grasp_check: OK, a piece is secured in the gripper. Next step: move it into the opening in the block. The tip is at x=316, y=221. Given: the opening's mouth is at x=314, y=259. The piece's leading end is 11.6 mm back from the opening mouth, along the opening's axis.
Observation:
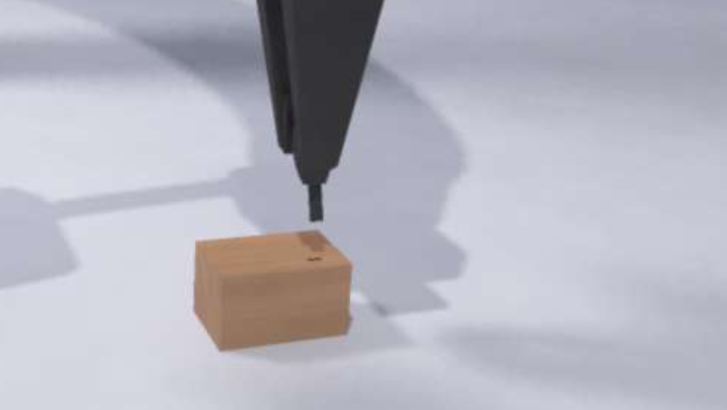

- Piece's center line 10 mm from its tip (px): x=314, y=186
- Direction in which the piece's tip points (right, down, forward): [0.05, 1.00, 0.00]
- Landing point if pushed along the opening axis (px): x=314, y=259
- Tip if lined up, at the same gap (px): x=316, y=221

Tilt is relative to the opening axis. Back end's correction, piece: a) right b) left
a

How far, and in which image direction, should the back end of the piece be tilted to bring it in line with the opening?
6° to the right

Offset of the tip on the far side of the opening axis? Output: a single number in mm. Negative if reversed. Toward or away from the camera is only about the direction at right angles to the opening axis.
0.0

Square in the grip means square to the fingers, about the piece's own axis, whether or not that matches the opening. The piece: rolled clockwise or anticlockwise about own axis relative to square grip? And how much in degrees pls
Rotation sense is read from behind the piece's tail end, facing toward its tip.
Can't tell exactly from this view: probably between 47° clockwise and 2° anticlockwise. A closer look or another angle would help.

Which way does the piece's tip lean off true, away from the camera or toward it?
Toward

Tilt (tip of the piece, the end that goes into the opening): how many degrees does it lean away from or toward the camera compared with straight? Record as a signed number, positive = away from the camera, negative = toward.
-17°

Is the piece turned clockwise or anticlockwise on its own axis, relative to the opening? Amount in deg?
Hard to tell from this view: somewhere between 55° clockwise and 6° clockwise. A closer look or another angle would help.

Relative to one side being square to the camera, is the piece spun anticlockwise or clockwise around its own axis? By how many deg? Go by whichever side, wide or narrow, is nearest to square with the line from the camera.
Unclear from this view: somewhere between 32° clockwise and 17° anticlockwise. A closer look or another angle would help.
